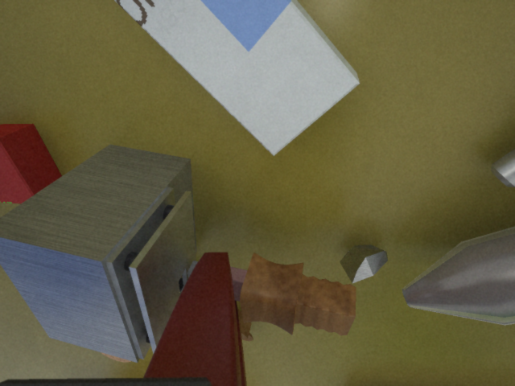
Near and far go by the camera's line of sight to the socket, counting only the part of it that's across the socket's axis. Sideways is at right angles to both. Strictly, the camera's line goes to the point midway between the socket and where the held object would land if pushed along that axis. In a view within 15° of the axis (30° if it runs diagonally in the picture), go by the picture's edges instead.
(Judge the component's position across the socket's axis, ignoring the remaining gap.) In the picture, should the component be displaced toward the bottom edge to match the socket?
Yes
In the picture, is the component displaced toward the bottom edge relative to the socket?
No
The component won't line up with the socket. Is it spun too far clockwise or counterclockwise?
It's spun 9° too far counterclockwise.
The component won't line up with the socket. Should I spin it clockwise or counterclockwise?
Spin it 9° clockwise.
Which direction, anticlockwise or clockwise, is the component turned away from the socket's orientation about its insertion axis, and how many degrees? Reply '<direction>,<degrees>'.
anticlockwise,9
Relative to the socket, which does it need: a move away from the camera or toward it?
toward
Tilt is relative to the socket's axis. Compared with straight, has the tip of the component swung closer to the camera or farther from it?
farther
